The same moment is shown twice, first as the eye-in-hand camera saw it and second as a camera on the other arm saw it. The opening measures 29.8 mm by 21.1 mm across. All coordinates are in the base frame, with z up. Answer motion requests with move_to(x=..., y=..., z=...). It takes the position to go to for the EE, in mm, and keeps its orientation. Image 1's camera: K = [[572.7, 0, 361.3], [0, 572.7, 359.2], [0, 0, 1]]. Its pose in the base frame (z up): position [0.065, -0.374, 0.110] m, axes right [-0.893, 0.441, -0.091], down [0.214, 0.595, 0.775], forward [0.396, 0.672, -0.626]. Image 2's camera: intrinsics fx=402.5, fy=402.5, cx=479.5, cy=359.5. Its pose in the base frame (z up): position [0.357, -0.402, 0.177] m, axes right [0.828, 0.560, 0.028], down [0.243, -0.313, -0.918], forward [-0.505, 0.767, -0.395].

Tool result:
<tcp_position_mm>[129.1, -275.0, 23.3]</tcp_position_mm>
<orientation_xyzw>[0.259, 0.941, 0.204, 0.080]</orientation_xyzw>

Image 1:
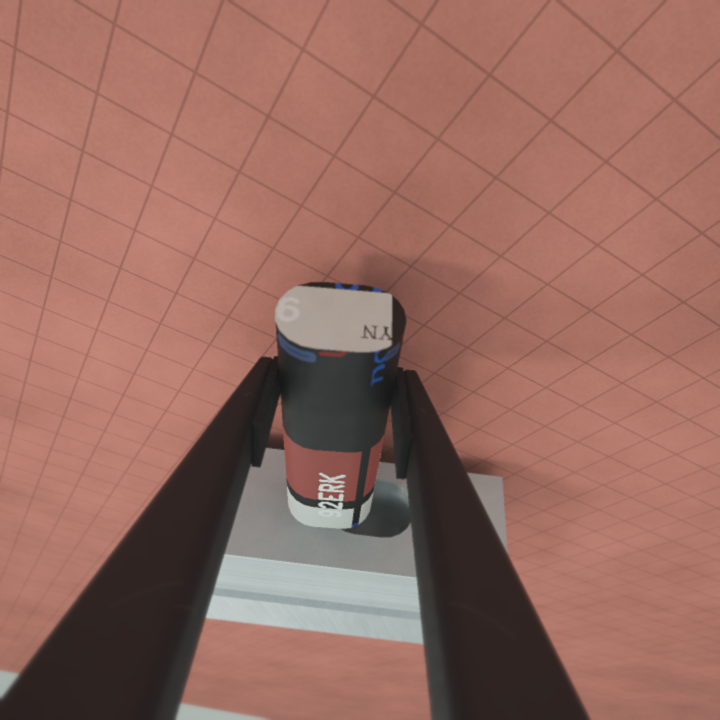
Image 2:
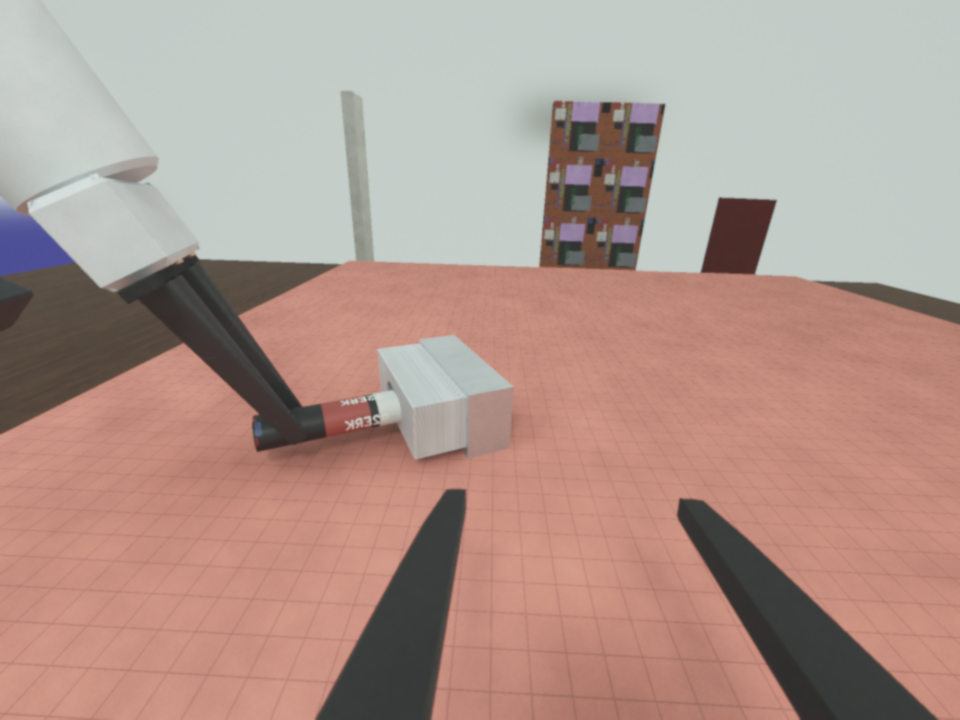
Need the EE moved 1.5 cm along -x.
move_to(x=114.1, y=-275.0, z=23.3)
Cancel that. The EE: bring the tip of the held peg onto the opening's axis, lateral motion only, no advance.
move_to(x=117.0, y=-267.7, z=23.7)
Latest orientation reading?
[0.259, 0.941, 0.204, 0.080]
